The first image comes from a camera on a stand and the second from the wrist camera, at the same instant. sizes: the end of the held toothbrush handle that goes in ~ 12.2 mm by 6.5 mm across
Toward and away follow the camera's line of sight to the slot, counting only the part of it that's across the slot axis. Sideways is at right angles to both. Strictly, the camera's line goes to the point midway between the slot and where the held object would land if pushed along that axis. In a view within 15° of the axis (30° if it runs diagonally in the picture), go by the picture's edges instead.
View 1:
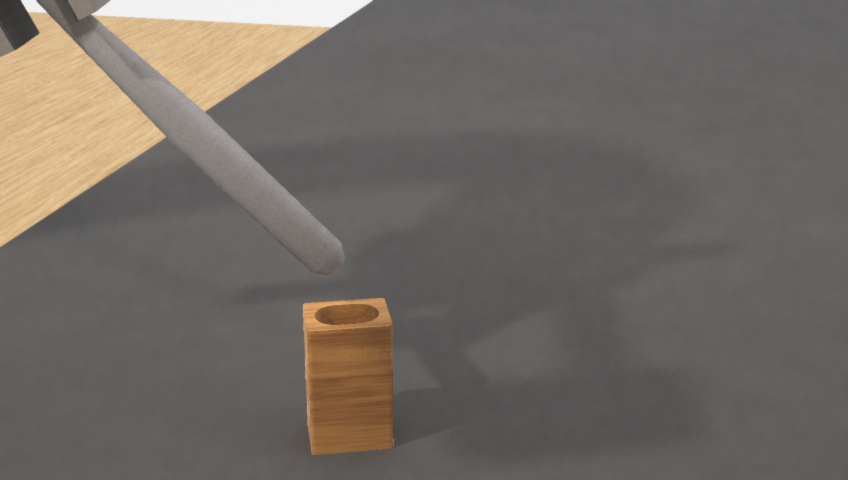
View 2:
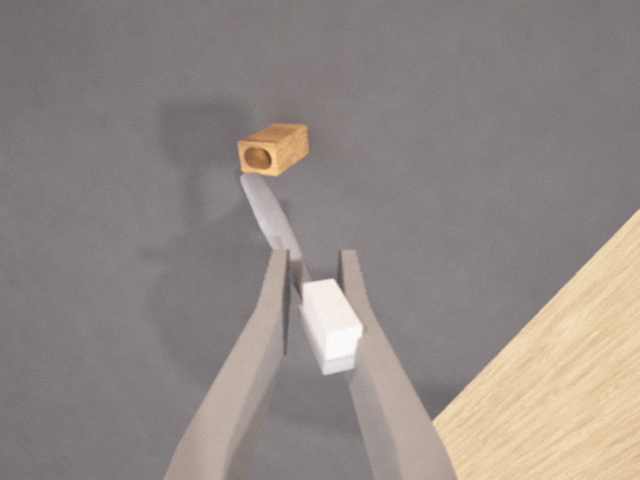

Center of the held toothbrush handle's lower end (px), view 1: (335, 266)
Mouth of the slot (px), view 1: (346, 314)
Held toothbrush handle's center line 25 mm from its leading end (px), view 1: (274, 208)
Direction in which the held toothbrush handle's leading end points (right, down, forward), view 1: [0.66, 0.66, 0.37]
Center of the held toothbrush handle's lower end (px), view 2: (250, 175)
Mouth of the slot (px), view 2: (257, 158)
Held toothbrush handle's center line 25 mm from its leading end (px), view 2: (259, 193)
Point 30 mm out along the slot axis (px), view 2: (226, 177)
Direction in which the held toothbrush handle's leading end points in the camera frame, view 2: [-0.31, -0.47, 0.82]
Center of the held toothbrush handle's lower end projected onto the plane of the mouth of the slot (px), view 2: (262, 168)
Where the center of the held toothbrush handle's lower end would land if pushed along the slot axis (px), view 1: (336, 306)
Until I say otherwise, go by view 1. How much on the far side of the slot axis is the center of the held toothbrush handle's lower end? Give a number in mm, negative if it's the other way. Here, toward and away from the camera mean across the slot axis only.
5
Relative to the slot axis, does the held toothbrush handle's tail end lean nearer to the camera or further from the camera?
Nearer
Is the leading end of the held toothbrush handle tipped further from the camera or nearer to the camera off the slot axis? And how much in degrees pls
3° further
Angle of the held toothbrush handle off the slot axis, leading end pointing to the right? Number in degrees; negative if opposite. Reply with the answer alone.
42
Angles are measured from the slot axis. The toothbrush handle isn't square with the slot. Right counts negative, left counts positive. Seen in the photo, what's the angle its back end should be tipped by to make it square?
-42°
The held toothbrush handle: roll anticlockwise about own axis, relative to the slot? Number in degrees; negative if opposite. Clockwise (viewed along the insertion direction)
-5
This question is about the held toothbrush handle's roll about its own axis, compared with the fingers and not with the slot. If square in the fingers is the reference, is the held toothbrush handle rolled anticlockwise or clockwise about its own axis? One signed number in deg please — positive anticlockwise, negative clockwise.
0
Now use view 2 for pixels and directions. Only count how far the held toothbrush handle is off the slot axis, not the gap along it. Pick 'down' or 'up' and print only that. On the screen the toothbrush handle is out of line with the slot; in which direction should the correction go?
up
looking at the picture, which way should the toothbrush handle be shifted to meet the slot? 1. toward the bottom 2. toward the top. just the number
2
